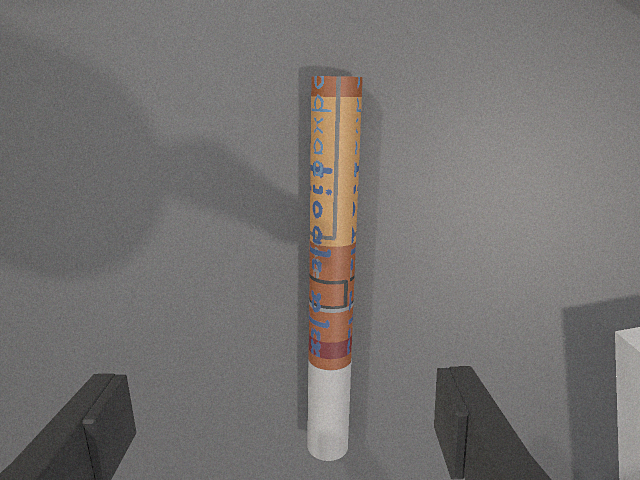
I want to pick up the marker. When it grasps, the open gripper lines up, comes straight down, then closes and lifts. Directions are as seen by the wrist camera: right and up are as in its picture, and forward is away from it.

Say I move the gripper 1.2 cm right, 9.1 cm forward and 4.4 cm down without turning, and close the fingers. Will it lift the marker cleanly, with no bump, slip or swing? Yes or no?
Yes

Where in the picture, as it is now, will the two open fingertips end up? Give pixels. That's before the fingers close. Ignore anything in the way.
(249, 436) and (408, 433)

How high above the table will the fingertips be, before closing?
0.6 cm

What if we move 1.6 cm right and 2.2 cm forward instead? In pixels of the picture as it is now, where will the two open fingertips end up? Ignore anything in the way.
(227, 376) and (476, 370)

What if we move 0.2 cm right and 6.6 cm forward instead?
(212, 338) and (395, 334)
